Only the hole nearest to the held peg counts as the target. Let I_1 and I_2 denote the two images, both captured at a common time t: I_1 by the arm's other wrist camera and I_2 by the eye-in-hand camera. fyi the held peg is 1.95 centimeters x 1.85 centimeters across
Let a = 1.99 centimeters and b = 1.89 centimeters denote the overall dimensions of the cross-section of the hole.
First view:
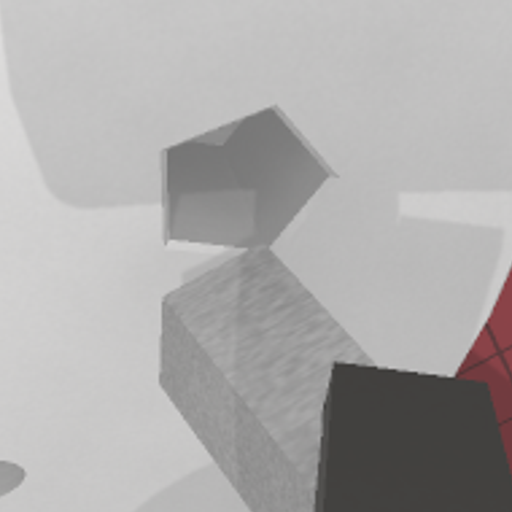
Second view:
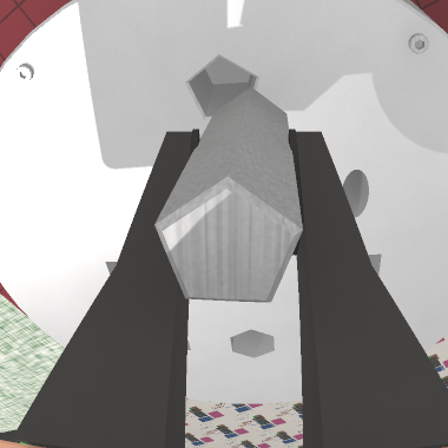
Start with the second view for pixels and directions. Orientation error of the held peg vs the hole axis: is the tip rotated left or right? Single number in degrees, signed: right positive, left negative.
3
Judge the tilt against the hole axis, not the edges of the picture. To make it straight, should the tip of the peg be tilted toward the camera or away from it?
The tip should be tilted 15° toward the camera.
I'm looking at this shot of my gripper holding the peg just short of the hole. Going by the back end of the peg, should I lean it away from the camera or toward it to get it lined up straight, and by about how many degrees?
Away from the camera, 15°
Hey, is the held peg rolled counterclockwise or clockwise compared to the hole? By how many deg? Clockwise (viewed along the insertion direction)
clockwise, 5°
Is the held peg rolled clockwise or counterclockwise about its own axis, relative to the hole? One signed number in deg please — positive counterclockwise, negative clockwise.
-5
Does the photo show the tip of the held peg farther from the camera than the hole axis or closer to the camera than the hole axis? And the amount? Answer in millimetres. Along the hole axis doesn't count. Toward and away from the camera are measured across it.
farther, 3 mm
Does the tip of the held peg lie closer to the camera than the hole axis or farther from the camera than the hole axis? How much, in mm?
farther, 3 mm
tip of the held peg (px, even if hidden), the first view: [225, 316]
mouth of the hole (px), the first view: [242, 190]
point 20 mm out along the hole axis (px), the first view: [289, 299]
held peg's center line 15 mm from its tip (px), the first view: [295, 401]
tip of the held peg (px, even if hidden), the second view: [250, 123]
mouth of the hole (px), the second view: [223, 90]
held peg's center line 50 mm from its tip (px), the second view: [238, 187]
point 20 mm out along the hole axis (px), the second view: [217, 123]
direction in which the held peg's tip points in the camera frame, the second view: [0.05, -0.32, 0.95]
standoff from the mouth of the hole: 12 mm
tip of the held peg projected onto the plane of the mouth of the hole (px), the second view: [251, 103]
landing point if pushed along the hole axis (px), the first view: [202, 250]
